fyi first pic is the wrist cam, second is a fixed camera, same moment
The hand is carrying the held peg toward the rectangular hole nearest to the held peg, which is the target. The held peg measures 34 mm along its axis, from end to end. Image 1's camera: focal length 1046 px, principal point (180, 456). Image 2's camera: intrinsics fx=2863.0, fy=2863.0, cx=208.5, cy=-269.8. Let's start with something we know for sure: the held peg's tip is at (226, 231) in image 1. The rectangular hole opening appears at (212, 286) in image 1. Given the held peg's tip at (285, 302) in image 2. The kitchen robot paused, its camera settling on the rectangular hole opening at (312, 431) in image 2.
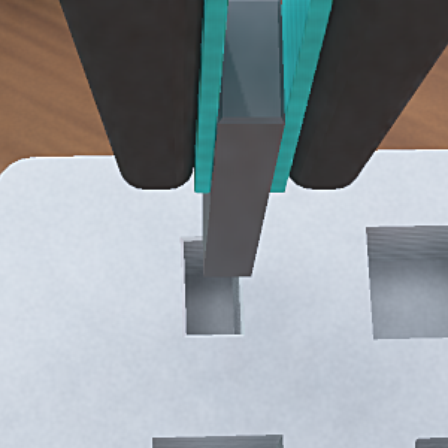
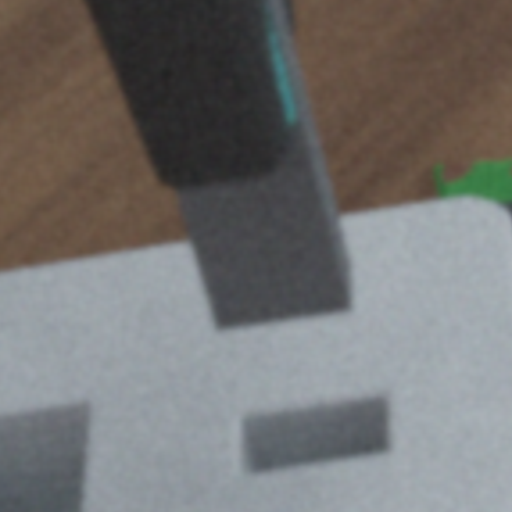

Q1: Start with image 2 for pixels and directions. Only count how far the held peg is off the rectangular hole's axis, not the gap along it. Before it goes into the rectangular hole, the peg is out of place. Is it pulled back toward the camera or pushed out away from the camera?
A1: Pulled back
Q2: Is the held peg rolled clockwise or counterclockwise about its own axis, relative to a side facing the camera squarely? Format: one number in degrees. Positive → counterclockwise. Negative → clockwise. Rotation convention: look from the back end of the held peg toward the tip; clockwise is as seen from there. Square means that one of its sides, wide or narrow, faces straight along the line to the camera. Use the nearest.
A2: -12
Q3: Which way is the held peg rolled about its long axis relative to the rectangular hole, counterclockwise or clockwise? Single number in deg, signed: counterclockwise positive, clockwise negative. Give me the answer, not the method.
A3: -1
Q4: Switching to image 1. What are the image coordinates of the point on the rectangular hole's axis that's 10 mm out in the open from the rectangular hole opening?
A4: (216, 255)
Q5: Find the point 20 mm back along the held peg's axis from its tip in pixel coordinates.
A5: (238, 144)
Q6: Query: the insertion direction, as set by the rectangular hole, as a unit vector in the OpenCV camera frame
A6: [-0.01, 0.19, 0.98]
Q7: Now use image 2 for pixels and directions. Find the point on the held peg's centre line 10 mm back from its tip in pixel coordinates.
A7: (258, 204)
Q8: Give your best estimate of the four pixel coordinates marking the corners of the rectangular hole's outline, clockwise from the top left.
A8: (239, 413), (386, 390), (388, 449), (238, 472)
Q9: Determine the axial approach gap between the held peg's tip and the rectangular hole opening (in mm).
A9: 15
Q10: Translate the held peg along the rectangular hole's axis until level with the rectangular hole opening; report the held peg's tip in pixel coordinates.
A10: (323, 437)
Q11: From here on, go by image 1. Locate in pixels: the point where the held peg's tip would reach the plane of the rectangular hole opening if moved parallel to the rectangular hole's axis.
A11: (219, 278)
